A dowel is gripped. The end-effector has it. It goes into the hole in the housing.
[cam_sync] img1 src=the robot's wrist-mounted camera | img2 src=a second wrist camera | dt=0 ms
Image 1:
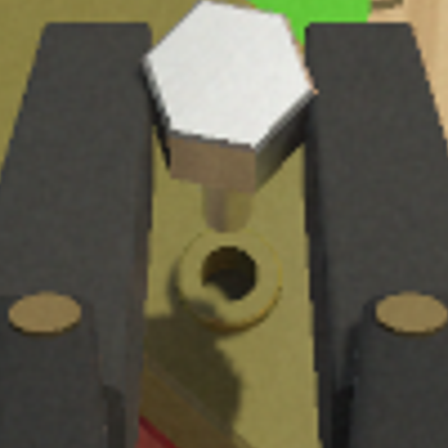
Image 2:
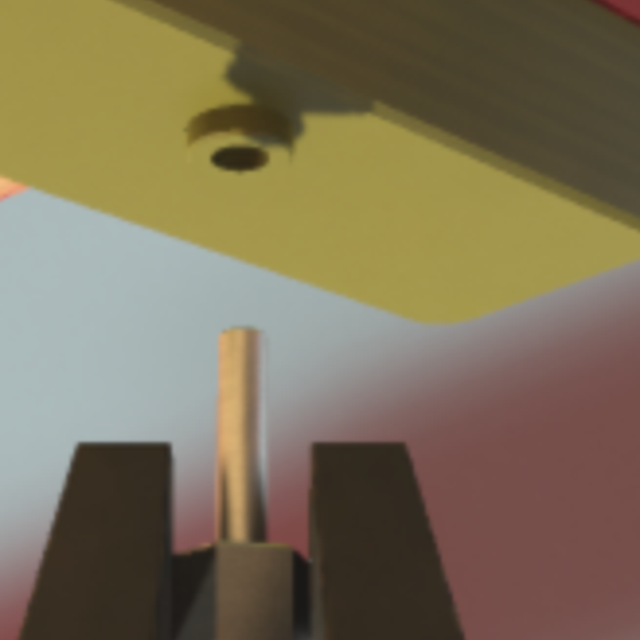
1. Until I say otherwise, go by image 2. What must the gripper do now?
It's lined up and straight, so slide it straight in.
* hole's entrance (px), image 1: (229, 273)
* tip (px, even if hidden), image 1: (226, 210)
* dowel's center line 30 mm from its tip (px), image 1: (228, 87)
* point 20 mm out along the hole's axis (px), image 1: (229, 207)
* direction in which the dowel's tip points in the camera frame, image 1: [0.00, 0.35, 0.94]
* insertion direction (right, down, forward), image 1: [0.00, 0.35, 0.94]
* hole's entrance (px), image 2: (240, 158)
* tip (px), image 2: (242, 334)
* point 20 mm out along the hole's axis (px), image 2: (240, 348)
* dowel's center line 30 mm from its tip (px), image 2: (241, 634)
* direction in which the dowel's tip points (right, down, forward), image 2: [0.00, -0.97, 0.24]
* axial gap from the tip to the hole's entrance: 18.5 mm
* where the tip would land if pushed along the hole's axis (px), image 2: (242, 159)
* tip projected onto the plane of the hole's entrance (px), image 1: (226, 272)
